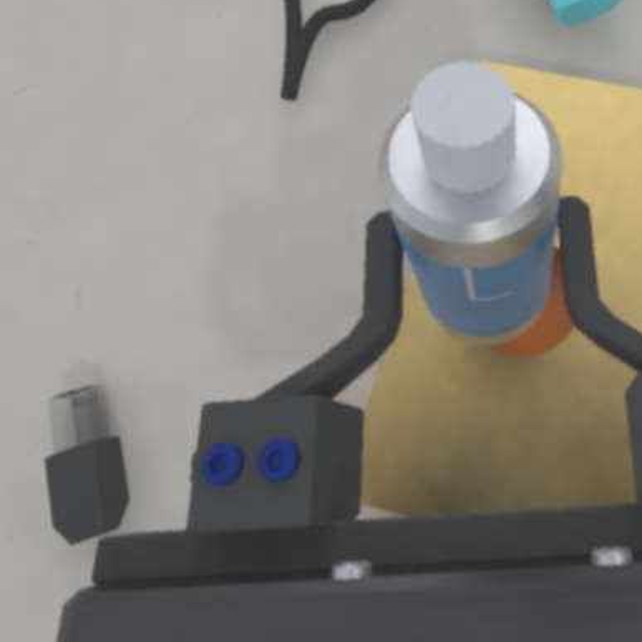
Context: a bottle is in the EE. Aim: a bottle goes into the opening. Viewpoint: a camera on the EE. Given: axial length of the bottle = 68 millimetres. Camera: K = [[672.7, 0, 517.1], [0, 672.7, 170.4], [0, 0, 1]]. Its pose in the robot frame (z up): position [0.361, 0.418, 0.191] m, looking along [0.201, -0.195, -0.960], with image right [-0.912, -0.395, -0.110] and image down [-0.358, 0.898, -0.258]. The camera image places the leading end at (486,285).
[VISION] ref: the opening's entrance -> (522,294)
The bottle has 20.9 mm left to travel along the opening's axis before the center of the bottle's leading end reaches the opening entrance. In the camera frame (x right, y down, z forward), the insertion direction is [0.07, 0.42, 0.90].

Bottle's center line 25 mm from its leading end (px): (480,239)
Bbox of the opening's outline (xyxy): [461, 236, 583, 356]
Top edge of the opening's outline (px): (521,236)
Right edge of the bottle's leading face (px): (539,285)
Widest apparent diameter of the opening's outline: 122 px
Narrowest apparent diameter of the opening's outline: 119 px
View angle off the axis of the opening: 15°
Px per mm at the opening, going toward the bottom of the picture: 4.0
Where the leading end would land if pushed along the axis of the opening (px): (496,308)

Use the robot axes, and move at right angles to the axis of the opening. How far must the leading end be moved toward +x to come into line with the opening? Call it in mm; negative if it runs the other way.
-4.4

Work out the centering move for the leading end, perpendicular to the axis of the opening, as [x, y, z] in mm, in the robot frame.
[-4.4, -5.6, -0.9]

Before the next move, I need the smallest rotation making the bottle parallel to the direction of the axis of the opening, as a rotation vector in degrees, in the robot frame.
[-6, 1, 0]

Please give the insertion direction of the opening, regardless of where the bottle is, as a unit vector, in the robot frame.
[-0.03, 0.18, -0.98]

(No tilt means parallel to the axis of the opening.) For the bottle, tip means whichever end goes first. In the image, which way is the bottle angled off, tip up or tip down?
Tip down

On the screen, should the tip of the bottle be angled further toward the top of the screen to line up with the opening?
Yes

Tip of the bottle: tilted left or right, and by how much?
Left by 4°

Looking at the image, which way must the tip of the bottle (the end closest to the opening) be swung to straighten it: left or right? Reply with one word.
right

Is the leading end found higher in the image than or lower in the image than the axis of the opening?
Lower

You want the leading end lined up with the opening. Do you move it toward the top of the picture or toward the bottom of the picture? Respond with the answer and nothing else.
Up
